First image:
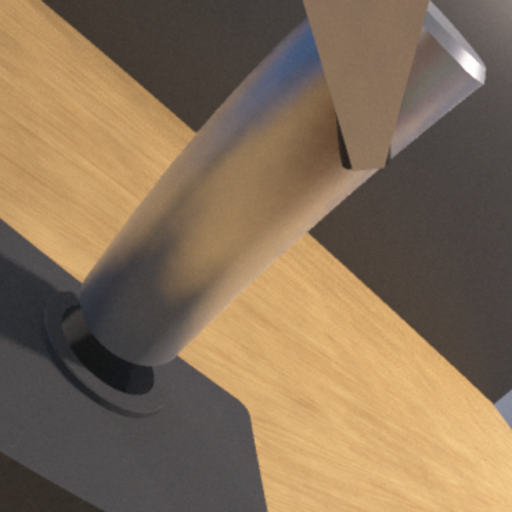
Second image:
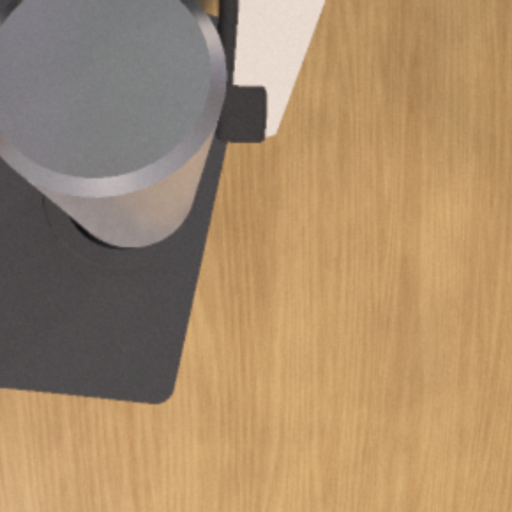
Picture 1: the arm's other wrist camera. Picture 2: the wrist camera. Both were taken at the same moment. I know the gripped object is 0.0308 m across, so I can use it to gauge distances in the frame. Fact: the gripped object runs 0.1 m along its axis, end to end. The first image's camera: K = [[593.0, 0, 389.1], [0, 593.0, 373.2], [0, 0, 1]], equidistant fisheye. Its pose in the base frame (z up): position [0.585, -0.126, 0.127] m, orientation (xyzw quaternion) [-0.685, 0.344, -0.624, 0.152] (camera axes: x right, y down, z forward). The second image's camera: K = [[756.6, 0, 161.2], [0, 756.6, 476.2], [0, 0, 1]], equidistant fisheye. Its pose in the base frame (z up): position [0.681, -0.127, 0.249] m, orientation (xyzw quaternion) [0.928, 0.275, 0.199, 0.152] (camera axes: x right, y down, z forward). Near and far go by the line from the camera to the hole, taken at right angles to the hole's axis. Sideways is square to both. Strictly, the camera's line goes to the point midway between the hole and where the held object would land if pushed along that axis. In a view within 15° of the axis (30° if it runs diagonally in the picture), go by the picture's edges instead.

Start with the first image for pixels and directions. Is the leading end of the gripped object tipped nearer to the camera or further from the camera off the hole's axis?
further

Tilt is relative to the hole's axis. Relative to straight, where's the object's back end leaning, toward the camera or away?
It's leaning toward the camera.

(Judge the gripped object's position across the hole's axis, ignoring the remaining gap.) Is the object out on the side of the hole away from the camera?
No

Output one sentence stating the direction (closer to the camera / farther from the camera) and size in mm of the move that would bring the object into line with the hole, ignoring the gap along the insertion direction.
Move it 1.0 mm farther from the camera.

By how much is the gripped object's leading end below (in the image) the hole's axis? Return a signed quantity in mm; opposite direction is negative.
-1.3
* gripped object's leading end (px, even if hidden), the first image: (130, 316)
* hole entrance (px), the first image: (109, 348)
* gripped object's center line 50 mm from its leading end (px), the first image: (250, 184)
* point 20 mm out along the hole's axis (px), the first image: (157, 295)
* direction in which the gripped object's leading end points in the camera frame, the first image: [-0.73, 0.49, 0.48]
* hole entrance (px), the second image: (122, 191)
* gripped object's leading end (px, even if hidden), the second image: (132, 187)
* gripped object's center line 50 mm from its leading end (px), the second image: (120, 149)
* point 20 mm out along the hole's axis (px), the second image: (142, 195)
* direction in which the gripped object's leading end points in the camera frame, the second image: [0.00, -0.24, 0.97]
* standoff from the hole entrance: 11.4 mm
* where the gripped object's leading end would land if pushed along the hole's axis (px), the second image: (121, 185)
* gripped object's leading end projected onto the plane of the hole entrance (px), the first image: (104, 346)

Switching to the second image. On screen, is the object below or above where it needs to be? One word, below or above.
above

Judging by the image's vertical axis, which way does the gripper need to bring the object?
Down
